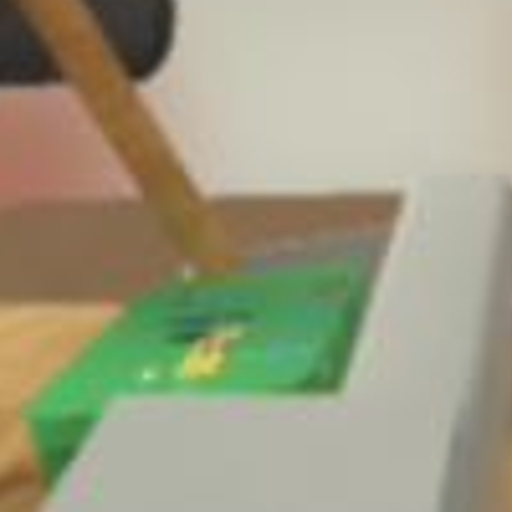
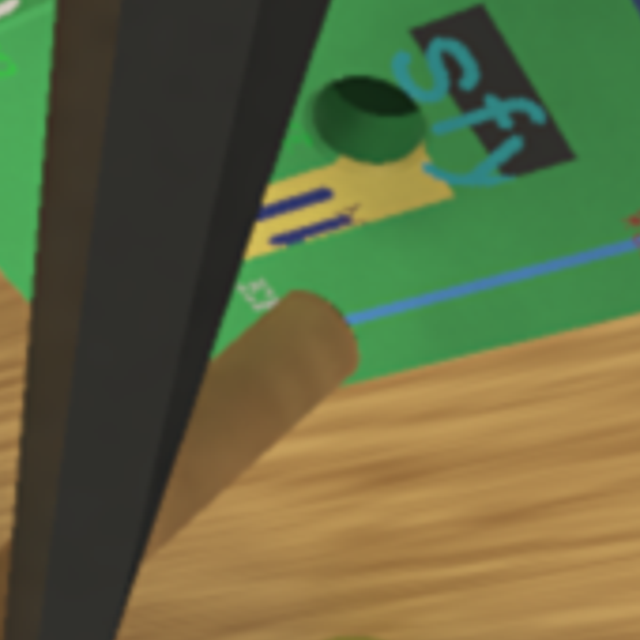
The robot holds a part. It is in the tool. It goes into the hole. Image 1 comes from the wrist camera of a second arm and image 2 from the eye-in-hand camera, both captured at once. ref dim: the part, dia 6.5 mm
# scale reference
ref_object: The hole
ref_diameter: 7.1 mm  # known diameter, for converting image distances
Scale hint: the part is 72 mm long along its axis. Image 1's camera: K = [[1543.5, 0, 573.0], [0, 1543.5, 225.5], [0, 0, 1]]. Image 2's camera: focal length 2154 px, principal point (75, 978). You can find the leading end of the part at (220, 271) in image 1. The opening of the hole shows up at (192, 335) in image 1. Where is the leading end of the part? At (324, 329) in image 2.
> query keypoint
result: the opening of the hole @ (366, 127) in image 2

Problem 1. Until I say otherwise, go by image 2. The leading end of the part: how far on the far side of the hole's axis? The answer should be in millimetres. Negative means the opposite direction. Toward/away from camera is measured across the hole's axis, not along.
7.3

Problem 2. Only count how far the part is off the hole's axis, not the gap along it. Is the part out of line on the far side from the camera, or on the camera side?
On the far side from the camera, 7.3 mm.

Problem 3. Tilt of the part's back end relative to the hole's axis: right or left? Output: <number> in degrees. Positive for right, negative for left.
-28

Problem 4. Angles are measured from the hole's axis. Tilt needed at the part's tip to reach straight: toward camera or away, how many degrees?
Away, 5°

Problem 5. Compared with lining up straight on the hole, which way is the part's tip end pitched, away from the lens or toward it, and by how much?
Toward the lens, 5°
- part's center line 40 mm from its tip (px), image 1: (66, 27)
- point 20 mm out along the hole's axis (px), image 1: (171, 195)
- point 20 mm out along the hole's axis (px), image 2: (287, 385)
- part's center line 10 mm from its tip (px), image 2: (216, 427)
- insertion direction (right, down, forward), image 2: [0.28, -0.89, 0.36]
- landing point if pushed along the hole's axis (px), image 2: (359, 214)
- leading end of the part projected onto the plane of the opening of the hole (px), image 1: (230, 338)
